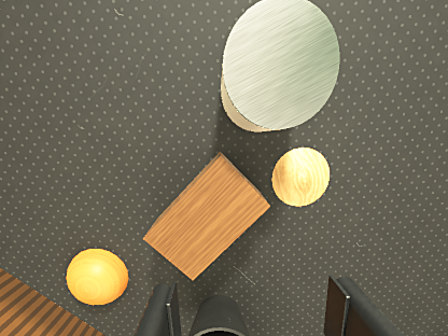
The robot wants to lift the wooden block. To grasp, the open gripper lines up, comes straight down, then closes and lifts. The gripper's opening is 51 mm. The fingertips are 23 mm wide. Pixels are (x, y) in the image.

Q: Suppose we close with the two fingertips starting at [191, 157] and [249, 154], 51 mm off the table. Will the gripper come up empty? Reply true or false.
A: true
